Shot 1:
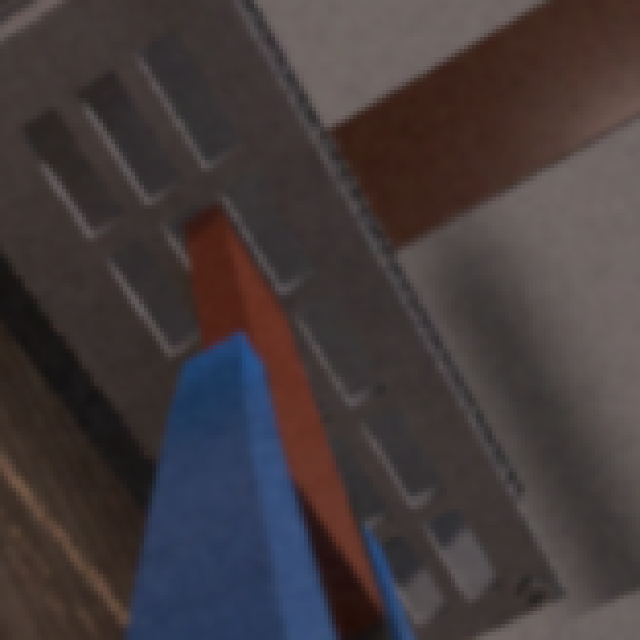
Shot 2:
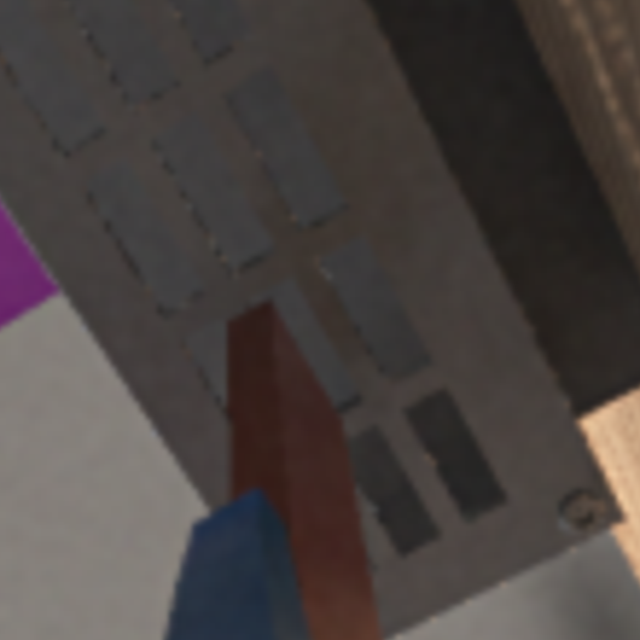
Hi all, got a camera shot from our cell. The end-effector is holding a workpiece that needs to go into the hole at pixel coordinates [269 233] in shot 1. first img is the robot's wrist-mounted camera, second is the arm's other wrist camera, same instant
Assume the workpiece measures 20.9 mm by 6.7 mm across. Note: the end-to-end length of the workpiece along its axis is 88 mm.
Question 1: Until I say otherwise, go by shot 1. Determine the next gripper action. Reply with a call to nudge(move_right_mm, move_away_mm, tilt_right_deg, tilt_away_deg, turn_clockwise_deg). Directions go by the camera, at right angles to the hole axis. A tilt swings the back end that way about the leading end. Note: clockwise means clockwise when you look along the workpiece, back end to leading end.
nudge(6.9, -2.6, -2, 1, 0)
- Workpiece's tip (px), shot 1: (232, 264)
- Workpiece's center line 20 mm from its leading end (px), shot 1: (244, 310)
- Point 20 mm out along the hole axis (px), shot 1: (281, 280)
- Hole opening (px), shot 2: (239, 391)
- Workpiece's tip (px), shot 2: (285, 371)
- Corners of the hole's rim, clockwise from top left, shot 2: (178, 342), (222, 316), (297, 439), (255, 462)
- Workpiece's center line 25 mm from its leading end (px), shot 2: (294, 450)
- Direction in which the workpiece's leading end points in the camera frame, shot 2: [0.02, -0.54, 0.84]
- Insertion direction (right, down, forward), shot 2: [-0.01, -0.51, 0.86]
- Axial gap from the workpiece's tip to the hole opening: 3.1 mm
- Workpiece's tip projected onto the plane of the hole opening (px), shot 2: (284, 364)
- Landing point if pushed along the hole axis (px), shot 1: (231, 257)
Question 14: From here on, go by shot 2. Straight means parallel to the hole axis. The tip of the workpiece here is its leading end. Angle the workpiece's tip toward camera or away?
away
